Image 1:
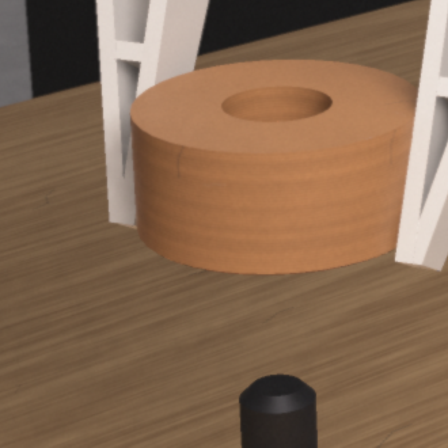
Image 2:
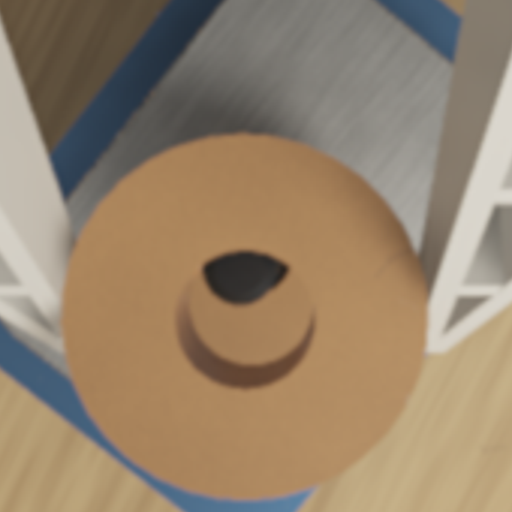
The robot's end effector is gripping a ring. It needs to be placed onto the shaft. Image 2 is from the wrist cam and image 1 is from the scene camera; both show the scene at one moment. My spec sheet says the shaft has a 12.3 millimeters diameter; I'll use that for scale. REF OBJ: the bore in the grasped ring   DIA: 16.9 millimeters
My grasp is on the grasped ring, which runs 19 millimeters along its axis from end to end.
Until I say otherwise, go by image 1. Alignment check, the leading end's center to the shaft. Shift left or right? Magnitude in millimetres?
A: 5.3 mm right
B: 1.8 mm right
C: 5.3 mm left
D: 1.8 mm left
D

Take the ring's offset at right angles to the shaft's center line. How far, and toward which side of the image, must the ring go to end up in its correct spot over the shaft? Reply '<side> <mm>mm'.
left 1.8mm

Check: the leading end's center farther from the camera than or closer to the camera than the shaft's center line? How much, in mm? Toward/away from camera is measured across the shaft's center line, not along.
closer, 3.5 mm

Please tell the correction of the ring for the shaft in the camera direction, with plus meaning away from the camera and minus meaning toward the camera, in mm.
+3.5 mm
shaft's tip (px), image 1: (277, 385)
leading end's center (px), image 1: (281, 220)
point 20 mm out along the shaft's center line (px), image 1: (272, 269)
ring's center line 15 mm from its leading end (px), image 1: (278, 129)
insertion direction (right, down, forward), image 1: [0.00, 0.95, 0.31]
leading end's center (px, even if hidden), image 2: (251, 303)
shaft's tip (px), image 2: (239, 269)
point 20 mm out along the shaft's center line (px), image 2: (232, 279)
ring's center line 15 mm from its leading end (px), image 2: (246, 316)
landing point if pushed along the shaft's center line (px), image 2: (259, 283)
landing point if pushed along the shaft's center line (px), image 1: (288, 394)

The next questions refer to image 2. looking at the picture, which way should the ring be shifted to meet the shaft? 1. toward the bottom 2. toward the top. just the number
2

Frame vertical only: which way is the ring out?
Toward the bottom
